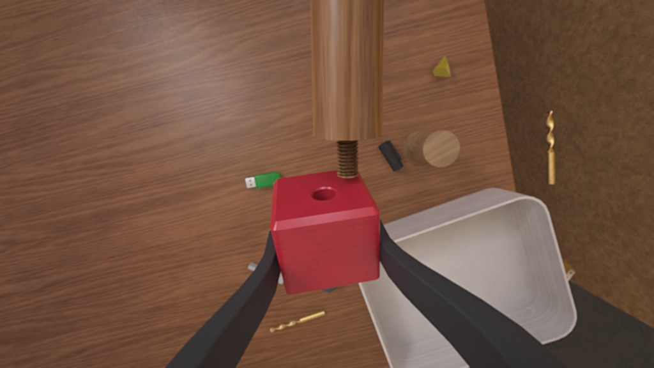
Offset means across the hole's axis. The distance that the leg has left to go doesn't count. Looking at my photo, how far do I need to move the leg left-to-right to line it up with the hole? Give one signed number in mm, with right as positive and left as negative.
-9.1 mm
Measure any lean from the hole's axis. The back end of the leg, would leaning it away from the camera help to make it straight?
No
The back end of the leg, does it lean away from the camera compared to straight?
Yes
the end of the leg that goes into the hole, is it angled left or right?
left
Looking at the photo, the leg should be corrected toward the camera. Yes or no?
Yes
